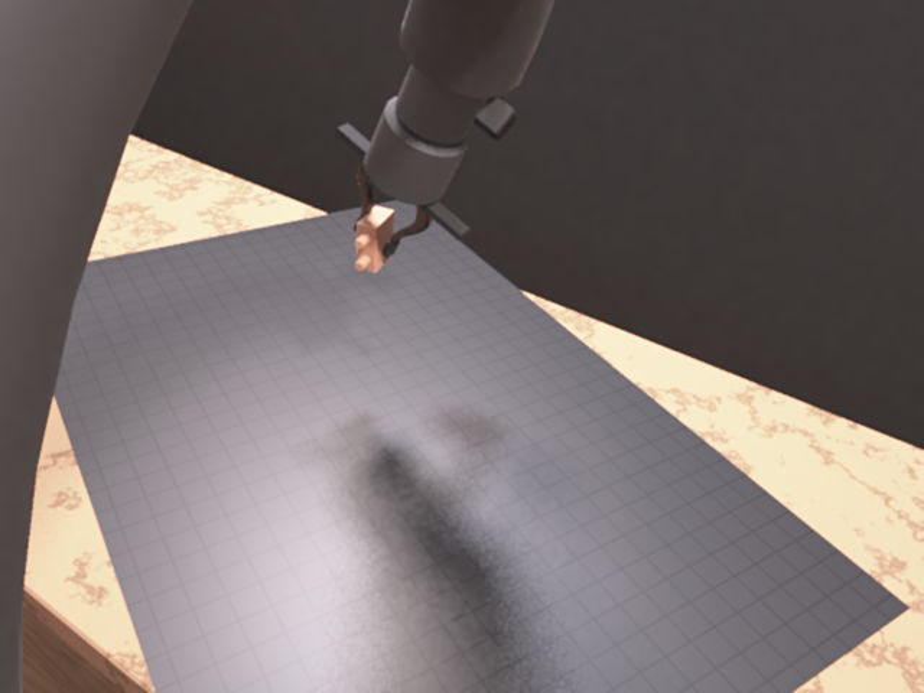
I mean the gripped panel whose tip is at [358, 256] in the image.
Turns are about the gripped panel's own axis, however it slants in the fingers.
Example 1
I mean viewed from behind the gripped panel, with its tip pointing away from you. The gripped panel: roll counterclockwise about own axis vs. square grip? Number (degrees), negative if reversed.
-23

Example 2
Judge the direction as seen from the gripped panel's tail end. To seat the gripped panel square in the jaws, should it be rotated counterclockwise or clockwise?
Counterclockwise

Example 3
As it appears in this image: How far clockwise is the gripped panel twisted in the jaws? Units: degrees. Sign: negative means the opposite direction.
-23

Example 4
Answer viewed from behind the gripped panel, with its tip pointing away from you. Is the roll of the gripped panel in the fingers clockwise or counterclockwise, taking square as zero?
Clockwise
